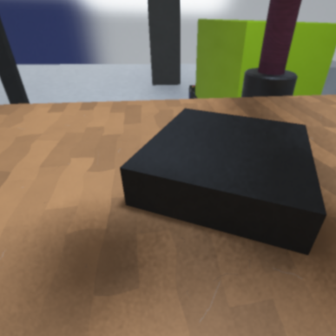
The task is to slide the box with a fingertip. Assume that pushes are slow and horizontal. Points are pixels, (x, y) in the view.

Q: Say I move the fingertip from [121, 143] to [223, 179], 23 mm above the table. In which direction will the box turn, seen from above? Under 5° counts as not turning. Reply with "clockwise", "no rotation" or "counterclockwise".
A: counterclockwise
